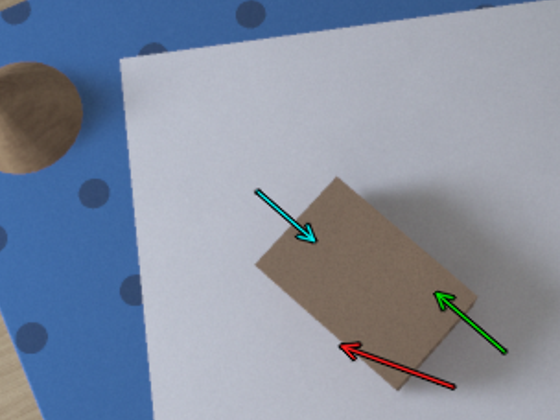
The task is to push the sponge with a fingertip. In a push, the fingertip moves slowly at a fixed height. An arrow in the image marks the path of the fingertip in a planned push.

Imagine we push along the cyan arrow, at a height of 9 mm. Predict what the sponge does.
It slides along with almost no turn.
